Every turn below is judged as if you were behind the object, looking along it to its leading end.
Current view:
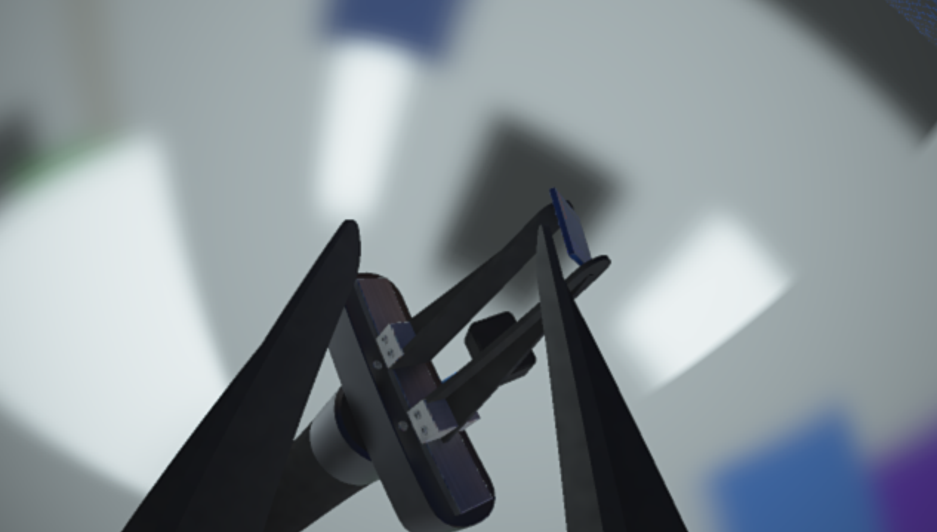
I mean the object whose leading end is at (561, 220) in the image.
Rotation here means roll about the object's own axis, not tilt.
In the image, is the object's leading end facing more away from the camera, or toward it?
toward
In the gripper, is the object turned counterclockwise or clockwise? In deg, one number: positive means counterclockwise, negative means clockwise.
16.1
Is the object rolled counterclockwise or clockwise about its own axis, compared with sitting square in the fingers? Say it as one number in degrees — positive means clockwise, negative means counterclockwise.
-16.1
